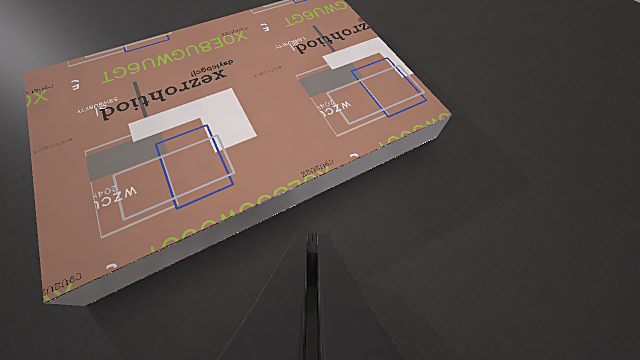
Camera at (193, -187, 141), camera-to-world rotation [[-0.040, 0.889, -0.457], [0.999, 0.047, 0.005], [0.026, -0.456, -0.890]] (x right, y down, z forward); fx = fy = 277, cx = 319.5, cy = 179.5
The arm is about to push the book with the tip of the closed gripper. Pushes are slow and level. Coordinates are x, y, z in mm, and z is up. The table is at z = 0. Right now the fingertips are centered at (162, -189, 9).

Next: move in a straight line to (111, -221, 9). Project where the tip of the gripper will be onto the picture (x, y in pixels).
(259, 154)

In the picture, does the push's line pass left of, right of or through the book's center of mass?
Through it

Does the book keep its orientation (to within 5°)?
Yes.
